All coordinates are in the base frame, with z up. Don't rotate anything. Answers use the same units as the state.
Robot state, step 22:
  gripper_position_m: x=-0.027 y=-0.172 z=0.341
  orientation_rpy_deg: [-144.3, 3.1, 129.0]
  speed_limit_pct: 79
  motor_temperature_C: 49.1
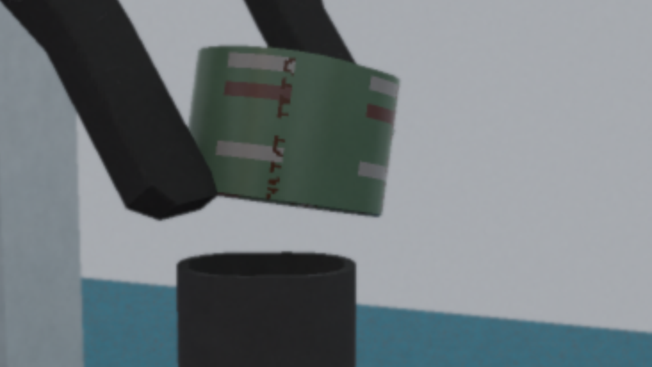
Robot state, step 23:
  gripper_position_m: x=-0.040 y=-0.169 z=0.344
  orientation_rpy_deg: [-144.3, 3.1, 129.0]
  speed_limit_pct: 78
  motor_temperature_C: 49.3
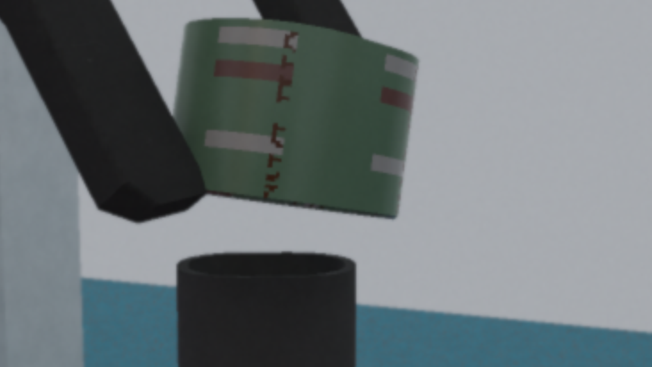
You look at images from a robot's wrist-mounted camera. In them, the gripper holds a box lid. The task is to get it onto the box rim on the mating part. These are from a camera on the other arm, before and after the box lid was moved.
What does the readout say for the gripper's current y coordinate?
-0.169 m
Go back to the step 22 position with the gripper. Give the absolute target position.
x=-0.027 y=-0.172 z=0.341
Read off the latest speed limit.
78%
